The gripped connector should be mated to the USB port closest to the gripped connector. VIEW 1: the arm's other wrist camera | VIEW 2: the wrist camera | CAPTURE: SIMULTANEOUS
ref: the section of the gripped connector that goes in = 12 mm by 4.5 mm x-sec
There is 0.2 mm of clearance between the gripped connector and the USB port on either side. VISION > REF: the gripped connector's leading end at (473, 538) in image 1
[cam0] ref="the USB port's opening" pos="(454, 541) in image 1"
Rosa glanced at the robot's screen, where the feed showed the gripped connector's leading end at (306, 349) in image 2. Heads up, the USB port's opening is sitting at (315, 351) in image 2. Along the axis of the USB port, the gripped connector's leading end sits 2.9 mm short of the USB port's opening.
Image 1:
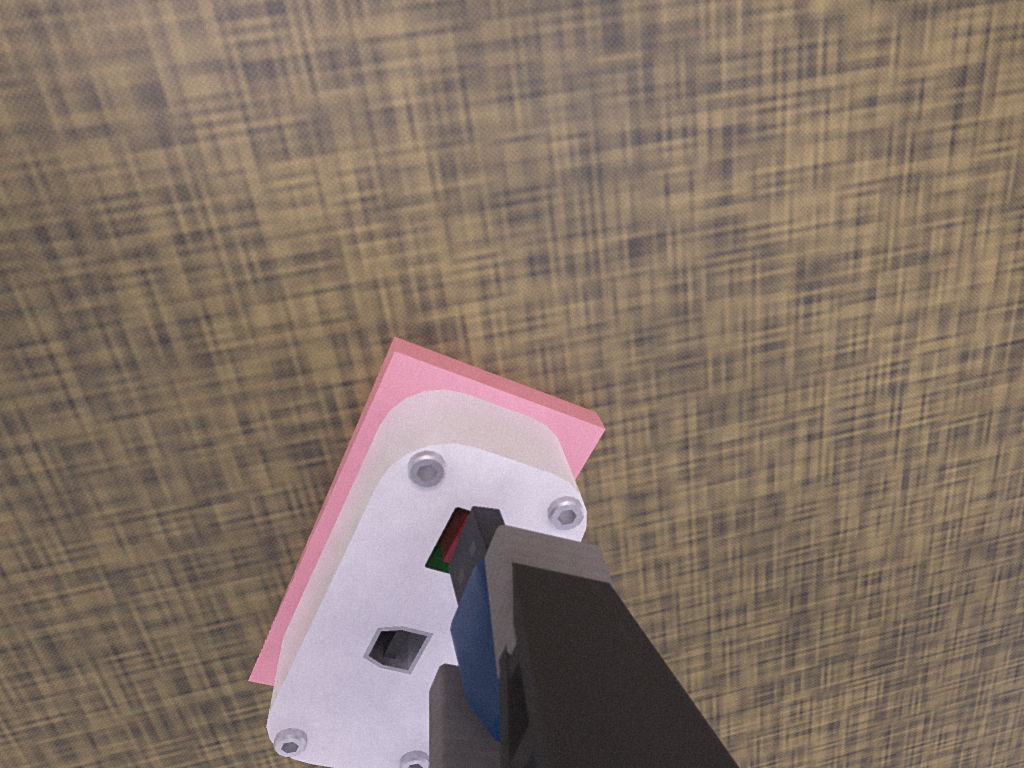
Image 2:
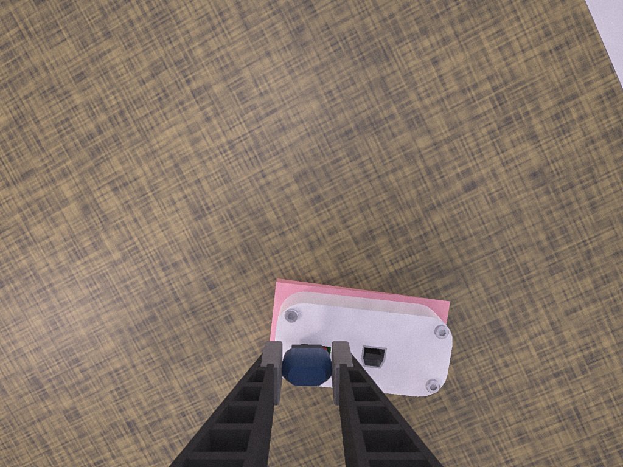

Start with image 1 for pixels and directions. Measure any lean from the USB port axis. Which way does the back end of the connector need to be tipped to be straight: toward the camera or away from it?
The back end needs to be tipped toward the camera.
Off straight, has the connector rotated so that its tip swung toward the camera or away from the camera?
Toward the camera
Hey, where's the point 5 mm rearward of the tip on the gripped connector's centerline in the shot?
(480, 561)
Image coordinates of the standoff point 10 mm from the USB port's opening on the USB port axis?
(459, 586)
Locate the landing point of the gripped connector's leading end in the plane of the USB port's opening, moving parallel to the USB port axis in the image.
(471, 525)
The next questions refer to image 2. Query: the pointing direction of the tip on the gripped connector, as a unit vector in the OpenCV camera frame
[-0.01, -0.01, 1.00]
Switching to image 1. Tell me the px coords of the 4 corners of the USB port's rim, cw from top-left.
(455, 506), (485, 515), (452, 574), (423, 567)
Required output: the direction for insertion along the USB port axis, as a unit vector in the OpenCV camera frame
[-0.14, -0.44, 0.89]
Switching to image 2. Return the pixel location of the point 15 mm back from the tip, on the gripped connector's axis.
(306, 362)
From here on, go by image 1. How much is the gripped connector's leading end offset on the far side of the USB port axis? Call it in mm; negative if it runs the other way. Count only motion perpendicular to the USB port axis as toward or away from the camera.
-2
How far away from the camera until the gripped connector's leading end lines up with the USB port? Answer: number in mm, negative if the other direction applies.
2
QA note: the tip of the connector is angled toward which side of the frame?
Left
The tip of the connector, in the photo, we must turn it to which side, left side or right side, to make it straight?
right
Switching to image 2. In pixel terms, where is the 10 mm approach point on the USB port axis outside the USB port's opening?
(315, 361)
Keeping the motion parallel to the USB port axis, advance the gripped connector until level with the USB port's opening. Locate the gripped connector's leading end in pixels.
(306, 347)
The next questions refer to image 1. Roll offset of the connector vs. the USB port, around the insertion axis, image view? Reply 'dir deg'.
ccw 6
